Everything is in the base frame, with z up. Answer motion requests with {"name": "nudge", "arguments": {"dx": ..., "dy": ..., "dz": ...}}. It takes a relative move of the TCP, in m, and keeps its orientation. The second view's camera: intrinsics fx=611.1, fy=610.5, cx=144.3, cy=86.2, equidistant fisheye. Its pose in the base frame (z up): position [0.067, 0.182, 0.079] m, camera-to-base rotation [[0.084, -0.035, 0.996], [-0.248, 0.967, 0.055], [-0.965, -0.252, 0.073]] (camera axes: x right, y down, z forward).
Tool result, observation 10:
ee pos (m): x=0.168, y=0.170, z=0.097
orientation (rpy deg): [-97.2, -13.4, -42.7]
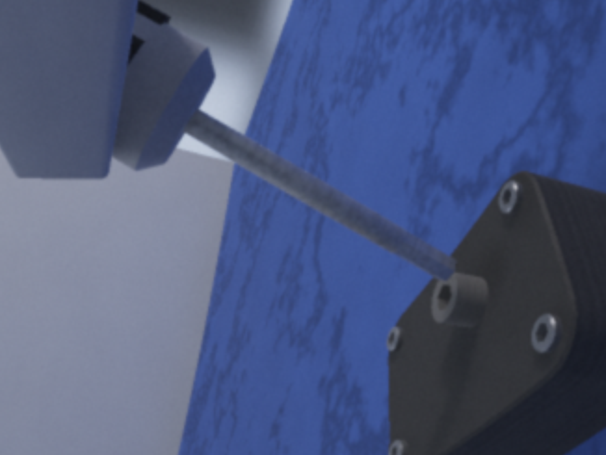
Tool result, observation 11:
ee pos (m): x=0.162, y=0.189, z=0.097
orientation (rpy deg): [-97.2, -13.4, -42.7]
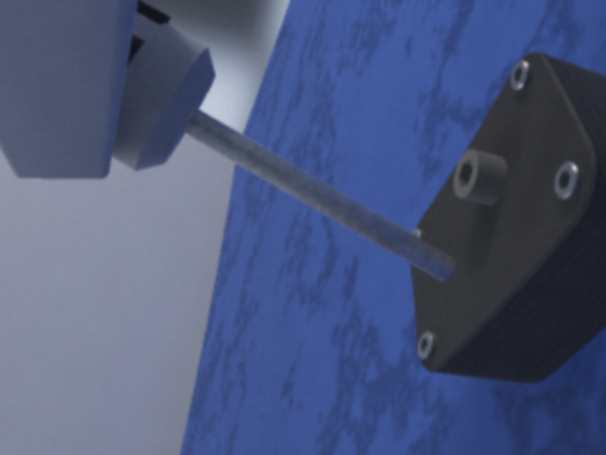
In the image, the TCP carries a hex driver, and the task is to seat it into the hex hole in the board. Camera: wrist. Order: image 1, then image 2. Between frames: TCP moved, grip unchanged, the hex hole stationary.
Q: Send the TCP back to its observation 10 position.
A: {"name": "nudge", "arguments": {"dx": 0.006, "dy": -0.019, "dz": 0.000}}
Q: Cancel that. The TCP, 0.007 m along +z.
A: {"name": "nudge", "arguments": {"dx": 0.000, "dy": 0.000, "dz": 0.007}}
